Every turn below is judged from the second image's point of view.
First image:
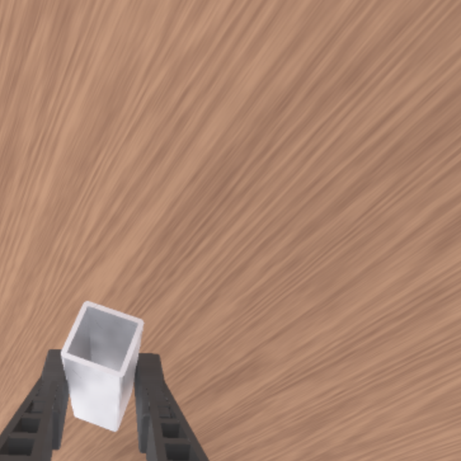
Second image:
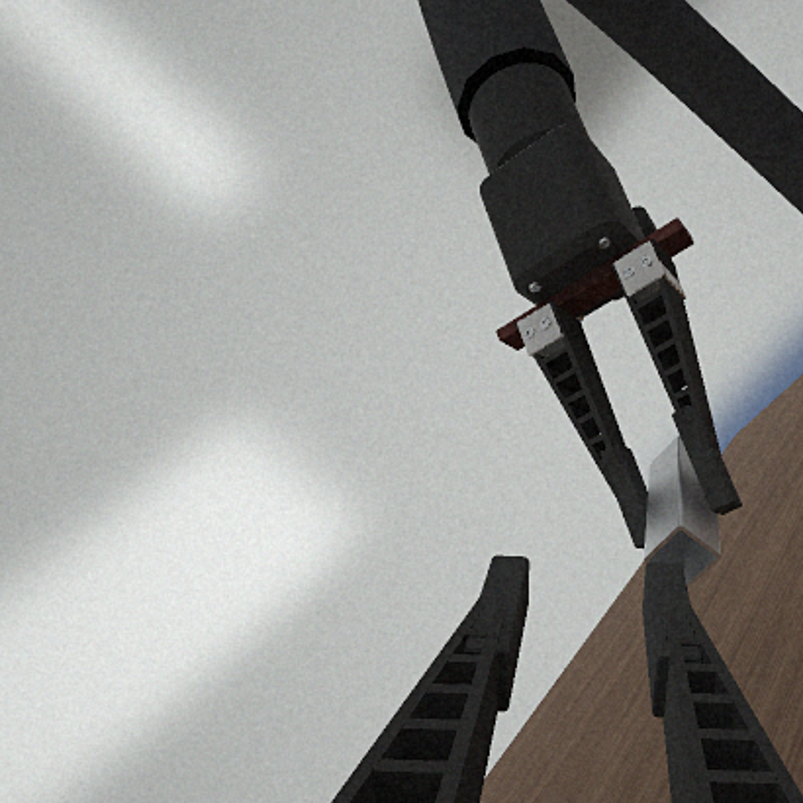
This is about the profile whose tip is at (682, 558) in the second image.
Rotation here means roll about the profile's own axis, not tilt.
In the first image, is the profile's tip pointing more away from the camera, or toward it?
Away
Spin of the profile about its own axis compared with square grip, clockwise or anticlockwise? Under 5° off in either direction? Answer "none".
Anticlockwise
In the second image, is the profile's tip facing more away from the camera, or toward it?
Toward
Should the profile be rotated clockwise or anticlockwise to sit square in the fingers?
Clockwise
